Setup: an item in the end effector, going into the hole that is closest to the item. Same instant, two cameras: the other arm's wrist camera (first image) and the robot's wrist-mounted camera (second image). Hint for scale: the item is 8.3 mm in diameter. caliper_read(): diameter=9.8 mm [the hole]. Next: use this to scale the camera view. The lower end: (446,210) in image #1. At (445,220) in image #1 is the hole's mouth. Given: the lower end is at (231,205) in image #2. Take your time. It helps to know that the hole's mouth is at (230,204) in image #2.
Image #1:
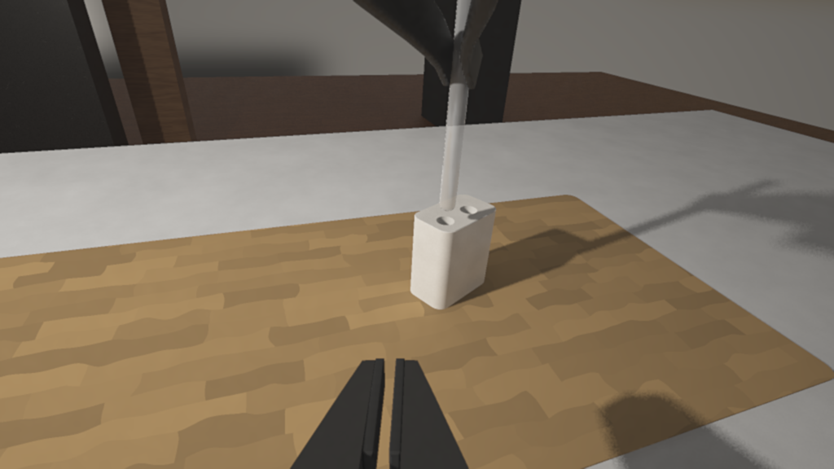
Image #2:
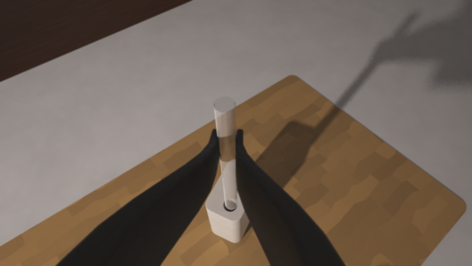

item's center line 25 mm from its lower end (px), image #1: (451,164)
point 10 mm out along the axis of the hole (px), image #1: (447,203)
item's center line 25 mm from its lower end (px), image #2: (230,188)
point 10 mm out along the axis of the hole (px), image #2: (229,199)
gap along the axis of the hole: 0.0083 m
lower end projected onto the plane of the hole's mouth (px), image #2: (231,210)
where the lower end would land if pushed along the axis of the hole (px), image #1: (445,224)
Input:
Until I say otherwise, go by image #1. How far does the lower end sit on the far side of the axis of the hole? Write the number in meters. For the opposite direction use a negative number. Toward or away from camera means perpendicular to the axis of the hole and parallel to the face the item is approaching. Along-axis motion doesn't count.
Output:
-0.0039
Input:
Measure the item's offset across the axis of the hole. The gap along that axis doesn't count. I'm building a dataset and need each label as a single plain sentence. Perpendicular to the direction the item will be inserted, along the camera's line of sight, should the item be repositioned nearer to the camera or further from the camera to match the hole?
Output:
It should be repositioned further from the camera.
